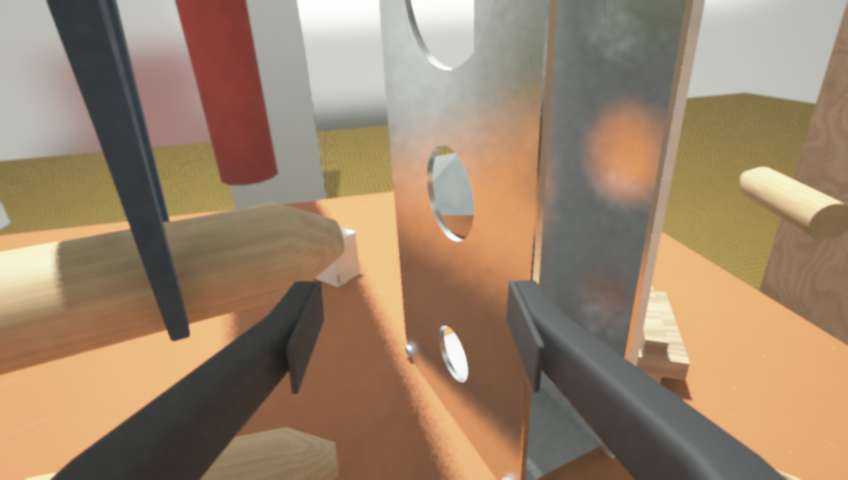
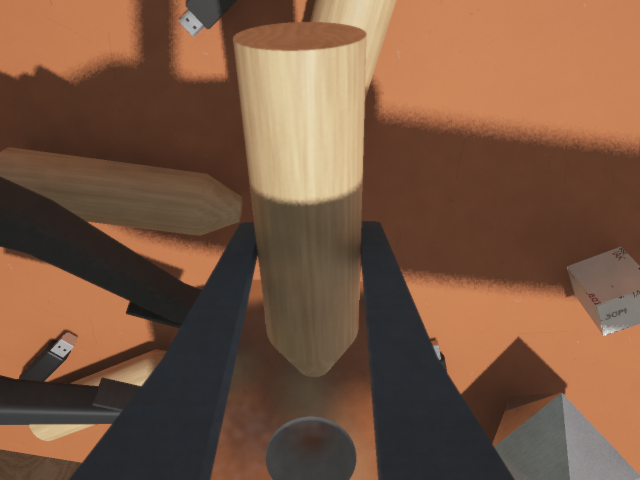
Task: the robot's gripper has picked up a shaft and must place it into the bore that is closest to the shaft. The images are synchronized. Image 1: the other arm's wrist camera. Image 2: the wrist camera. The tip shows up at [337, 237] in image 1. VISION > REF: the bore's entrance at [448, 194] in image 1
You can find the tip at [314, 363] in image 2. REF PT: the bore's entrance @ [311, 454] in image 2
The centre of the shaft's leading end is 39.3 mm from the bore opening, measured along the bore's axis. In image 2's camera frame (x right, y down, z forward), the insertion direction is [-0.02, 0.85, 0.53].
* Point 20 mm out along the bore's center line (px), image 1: [393, 206]
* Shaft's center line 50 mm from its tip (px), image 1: [159, 277]
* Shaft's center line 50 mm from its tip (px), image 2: [308, 236]
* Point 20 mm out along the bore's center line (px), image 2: [311, 418]
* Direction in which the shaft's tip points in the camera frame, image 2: [0.02, 0.83, 0.56]
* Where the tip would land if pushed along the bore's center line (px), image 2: [312, 439]
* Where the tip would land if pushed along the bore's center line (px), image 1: [448, 211]

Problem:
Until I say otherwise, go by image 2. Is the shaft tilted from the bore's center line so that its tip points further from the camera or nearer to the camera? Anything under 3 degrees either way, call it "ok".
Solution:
ok

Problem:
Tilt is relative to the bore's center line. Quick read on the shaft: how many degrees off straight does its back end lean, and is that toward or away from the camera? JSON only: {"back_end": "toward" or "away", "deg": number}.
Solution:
{"back_end": "toward", "deg": 2}

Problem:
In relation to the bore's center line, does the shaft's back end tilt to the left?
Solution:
Yes

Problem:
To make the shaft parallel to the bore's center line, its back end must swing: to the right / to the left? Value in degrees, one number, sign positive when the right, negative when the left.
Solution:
+3

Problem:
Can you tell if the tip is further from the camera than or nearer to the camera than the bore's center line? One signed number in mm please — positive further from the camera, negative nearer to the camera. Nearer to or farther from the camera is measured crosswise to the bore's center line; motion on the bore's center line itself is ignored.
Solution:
+6.3

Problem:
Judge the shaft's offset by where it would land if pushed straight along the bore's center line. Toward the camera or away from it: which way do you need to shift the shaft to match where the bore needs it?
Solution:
Toward

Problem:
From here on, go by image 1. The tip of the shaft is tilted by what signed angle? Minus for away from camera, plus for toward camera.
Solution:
-3°

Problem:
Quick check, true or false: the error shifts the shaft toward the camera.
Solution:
False

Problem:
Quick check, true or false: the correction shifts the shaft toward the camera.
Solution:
True
